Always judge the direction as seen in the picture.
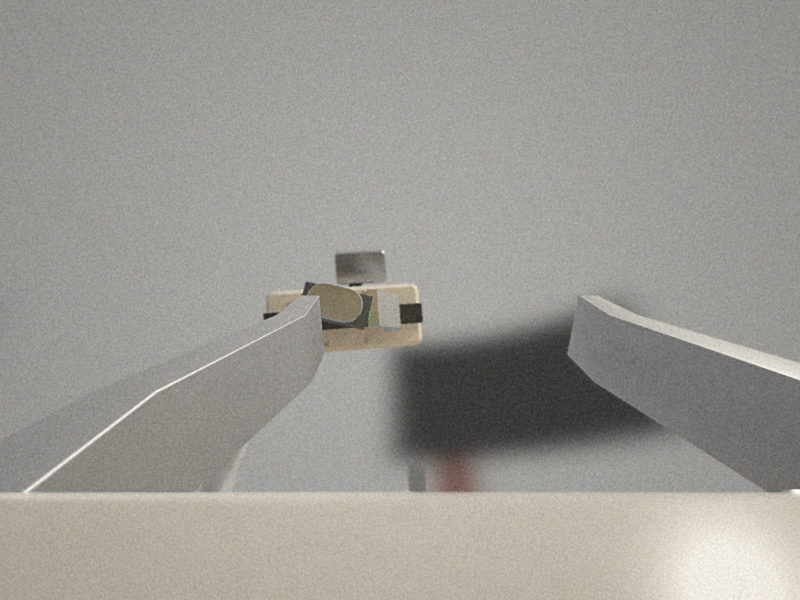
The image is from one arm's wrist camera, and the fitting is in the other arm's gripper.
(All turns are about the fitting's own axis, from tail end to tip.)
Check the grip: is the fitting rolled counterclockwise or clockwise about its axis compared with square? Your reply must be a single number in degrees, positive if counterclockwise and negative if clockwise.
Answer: -17
